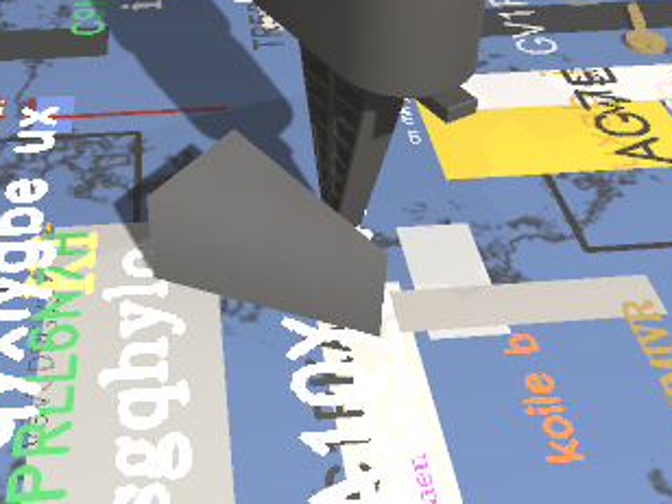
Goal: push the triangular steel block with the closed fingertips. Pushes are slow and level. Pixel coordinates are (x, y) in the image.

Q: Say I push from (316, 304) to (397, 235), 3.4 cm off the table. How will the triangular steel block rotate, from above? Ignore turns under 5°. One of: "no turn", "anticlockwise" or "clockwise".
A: anticlockwise
